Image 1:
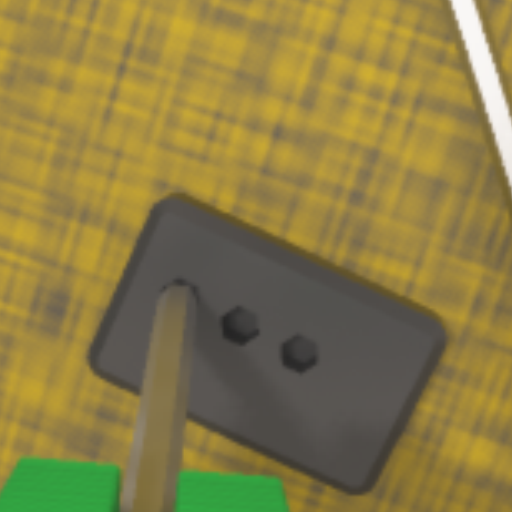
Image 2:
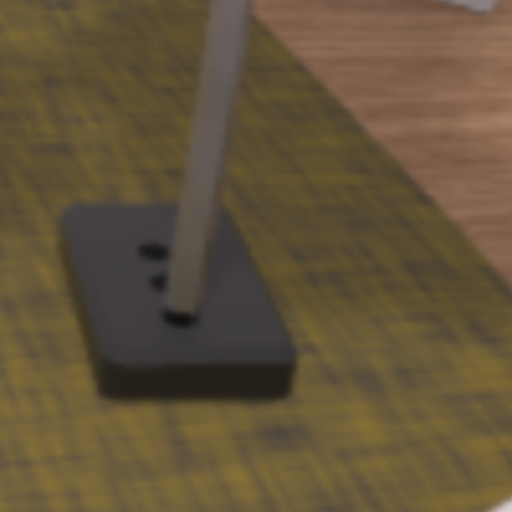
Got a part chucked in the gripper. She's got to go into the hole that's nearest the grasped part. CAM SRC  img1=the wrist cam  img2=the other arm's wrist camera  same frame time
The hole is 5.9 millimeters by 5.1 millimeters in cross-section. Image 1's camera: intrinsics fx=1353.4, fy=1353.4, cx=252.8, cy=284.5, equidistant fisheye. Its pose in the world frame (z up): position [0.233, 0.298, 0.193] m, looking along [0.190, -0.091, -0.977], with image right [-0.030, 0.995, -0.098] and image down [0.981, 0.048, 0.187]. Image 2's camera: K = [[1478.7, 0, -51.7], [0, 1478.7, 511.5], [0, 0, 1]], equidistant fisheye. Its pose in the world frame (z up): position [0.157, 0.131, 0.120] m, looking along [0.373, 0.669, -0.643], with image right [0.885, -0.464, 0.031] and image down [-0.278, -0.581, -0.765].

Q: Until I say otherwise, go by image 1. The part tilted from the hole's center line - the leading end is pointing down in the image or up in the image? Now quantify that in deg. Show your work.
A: Leading end at (178, 300)
50 mm back along its center line: (156, 454)
If it were straight, that would be at (105, 395)
The difference has a component of 58.7 px down in the image
At about 9.16 px/mm, that's 58.7 / 9.16 = 6.4 mm
Its back end leans asin(6.4 / 50) = 7° that way, so its leading end points up in the image
Answer: 7° up
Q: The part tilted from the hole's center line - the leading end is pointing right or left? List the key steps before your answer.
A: Leading end at (178, 300)
50 mm back along its center line: (156, 454)
If it were straight, that would be at (105, 395)
The difference has a component of 48.7 px right
At about 9.4 px/mm, that's 48.7 / 9.4 = 5.2 mm
Its back end leans asin(5.2 / 50) = 6° that way, so its leading end points left
Answer: left
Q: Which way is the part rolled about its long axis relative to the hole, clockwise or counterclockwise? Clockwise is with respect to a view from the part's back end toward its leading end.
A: counterclockwise
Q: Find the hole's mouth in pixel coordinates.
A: (180, 298)
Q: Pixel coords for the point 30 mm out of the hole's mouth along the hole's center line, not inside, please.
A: (142, 347)
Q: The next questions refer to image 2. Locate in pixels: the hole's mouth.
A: (180, 317)
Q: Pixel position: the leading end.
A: (182, 308)
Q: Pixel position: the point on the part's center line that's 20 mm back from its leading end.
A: (204, 175)
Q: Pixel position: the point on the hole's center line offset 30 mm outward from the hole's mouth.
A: (205, 127)
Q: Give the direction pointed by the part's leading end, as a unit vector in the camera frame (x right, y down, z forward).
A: [-0.09, 0.85, 0.52]
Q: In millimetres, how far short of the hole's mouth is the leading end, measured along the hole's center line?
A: 1.5 mm
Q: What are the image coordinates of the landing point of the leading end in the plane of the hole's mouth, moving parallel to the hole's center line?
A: (180, 317)
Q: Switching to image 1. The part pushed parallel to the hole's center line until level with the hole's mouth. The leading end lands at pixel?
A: (179, 298)
